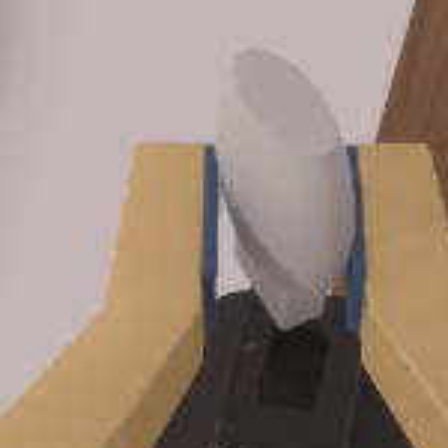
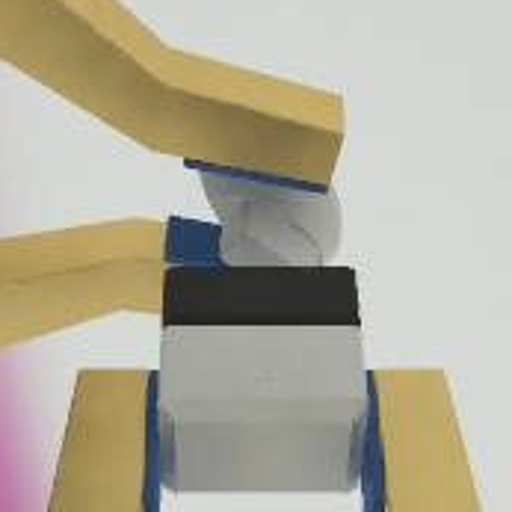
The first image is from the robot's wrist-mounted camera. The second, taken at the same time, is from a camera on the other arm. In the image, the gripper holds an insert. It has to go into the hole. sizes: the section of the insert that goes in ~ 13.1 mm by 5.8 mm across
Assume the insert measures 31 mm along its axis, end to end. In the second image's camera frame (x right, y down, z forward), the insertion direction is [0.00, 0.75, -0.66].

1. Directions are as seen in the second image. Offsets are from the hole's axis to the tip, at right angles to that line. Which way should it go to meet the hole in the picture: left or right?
Left
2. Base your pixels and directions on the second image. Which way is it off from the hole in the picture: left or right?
Right
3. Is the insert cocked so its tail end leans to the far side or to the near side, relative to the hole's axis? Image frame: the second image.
Far side
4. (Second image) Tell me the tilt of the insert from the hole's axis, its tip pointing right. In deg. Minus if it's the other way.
-2
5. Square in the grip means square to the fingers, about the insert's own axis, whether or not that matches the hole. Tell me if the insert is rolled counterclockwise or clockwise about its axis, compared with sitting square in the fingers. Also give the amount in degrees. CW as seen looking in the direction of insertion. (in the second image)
Counterclockwise, 27°
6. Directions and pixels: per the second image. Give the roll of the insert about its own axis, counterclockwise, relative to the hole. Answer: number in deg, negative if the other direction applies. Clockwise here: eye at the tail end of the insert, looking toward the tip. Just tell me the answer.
+39
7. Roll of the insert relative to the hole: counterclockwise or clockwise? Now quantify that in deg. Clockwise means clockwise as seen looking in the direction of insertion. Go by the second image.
Counterclockwise, 39°
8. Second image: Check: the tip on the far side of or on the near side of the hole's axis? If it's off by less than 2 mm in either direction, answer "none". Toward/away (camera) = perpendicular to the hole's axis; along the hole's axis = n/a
Far side
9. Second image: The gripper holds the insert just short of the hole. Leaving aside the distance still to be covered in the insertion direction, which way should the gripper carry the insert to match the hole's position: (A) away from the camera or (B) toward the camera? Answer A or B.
B
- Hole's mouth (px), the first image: (295, 359)
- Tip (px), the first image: (277, 286)
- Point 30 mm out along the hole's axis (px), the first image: (318, 209)
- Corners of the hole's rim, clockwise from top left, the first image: (277, 307), (334, 319), (314, 414), (254, 401)
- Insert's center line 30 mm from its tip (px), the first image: (283, 107)
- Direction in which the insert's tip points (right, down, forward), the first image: [0.02, 0.66, 0.75]
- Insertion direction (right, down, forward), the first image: [-0.04, 0.63, 0.77]
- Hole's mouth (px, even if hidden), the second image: (258, 313)
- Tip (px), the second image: (270, 271)
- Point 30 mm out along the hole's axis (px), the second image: (255, 167)
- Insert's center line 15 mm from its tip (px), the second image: (270, 205)
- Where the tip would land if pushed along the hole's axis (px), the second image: (272, 334)
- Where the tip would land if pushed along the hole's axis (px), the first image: (270, 342)
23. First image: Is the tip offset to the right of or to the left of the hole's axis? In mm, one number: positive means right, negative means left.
-3.4
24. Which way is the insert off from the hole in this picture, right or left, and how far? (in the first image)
Left, 3.4 mm
